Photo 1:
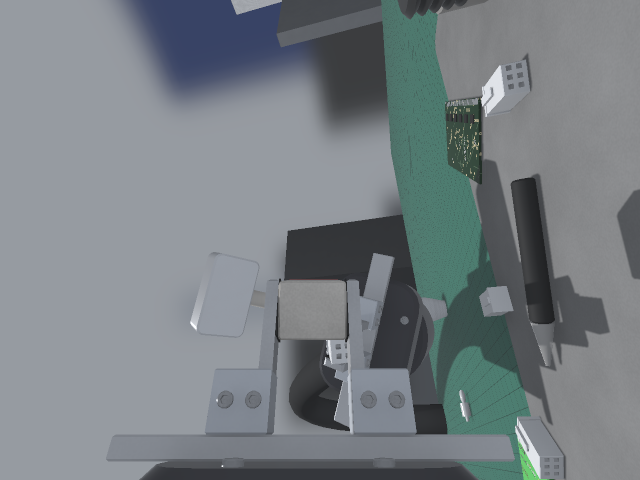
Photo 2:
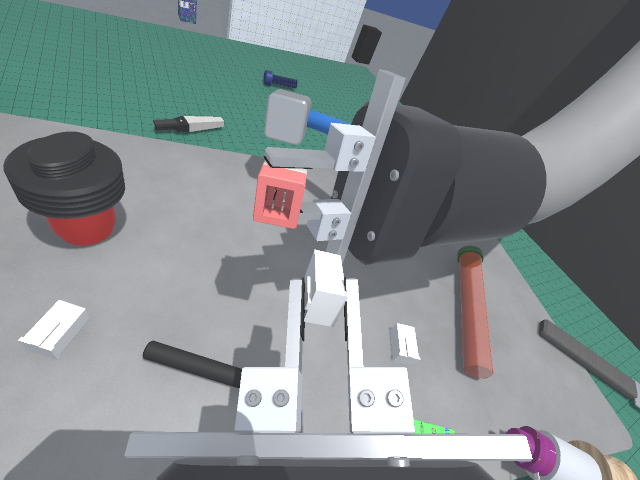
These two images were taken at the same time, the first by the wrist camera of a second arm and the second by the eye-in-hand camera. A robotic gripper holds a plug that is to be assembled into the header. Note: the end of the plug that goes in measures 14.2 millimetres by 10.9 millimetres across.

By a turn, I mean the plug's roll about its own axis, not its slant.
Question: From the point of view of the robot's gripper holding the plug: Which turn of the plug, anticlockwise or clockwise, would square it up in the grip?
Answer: Anticlockwise

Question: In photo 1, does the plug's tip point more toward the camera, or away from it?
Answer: Toward
